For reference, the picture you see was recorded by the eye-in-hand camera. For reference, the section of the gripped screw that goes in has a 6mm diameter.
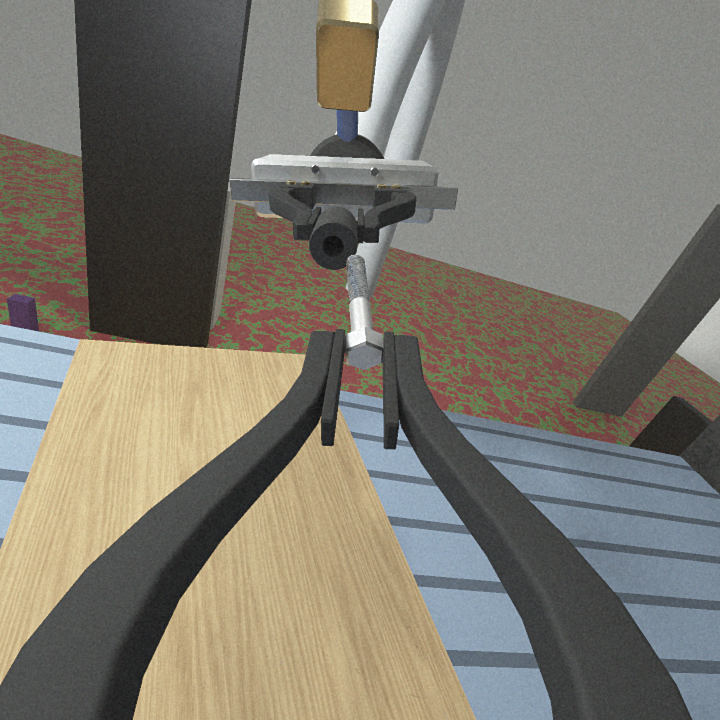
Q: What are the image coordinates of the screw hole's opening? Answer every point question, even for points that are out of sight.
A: (333, 246)

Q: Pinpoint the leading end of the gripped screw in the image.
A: (355, 262)

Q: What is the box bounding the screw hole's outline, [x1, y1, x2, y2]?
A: [322, 235, 343, 257]

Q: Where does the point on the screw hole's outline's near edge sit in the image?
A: (334, 235)

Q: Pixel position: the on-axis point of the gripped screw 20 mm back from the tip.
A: (359, 304)

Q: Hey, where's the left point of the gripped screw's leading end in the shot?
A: (346, 261)

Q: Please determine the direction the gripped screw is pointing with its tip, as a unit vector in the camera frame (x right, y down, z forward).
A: [-0.07, -0.75, 0.66]

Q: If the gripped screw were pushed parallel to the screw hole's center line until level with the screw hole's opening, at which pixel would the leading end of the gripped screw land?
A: (355, 253)

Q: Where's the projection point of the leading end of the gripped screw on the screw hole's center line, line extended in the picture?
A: (331, 254)

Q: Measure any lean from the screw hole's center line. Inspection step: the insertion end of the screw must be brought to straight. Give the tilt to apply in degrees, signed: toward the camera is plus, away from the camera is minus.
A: -17°

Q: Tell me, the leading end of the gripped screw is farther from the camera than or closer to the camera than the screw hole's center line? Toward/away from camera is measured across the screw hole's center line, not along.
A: Farther

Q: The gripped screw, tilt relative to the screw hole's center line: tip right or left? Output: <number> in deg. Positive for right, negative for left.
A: -6

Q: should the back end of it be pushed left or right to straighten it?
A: left
